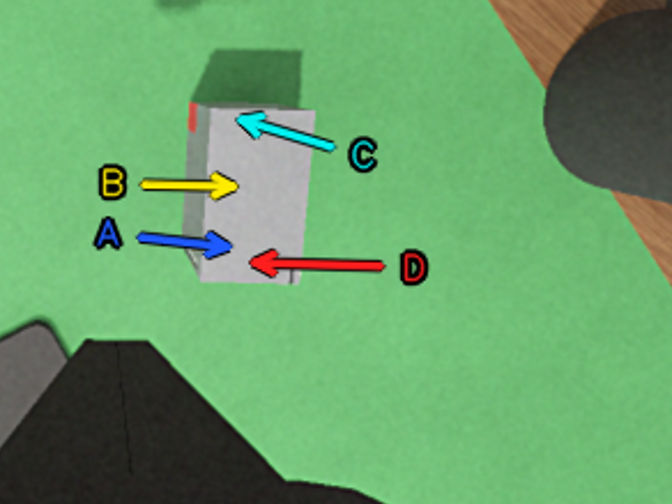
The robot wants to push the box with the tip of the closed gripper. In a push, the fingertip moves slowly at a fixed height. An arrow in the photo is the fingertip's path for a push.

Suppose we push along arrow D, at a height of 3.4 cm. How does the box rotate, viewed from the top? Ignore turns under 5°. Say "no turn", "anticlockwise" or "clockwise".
clockwise
